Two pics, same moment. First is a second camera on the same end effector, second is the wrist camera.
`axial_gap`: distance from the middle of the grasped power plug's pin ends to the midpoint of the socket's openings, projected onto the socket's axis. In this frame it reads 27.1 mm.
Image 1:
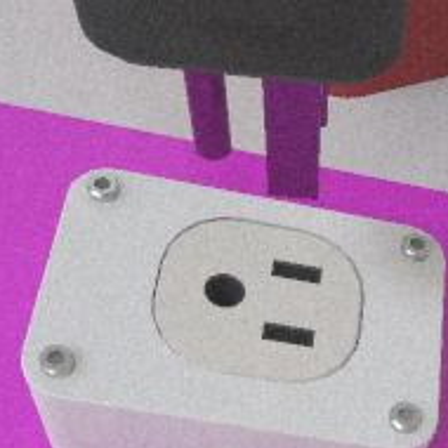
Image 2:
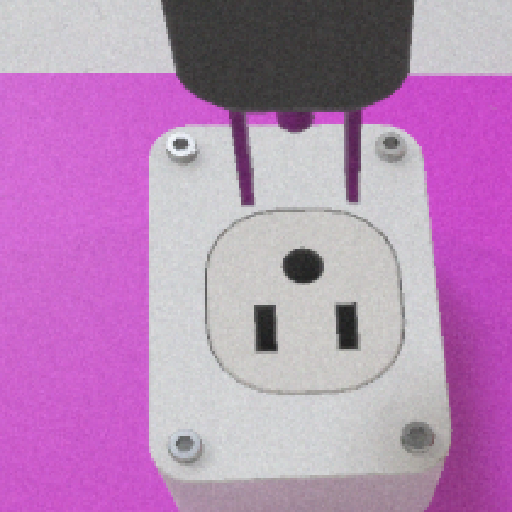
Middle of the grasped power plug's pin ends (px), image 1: (259, 154)
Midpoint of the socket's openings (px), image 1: (261, 297)
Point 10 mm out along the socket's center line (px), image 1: (265, 252)
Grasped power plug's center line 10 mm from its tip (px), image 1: (254, 82)
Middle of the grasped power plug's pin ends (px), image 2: (297, 156)
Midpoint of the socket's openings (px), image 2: (305, 298)
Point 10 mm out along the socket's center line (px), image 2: (303, 257)
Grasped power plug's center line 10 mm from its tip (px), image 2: (293, 81)
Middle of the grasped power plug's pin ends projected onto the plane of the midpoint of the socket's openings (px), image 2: (304, 288)
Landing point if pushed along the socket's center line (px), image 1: (249, 295)
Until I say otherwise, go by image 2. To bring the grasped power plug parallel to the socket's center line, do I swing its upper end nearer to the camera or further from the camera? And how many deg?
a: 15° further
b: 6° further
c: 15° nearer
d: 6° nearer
d
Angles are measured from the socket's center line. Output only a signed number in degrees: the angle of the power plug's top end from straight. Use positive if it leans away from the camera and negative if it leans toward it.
6
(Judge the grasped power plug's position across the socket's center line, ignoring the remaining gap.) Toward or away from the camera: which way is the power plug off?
Away from the camera
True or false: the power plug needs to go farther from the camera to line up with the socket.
False
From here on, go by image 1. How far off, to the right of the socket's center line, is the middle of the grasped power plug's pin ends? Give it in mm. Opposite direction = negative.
-1.8
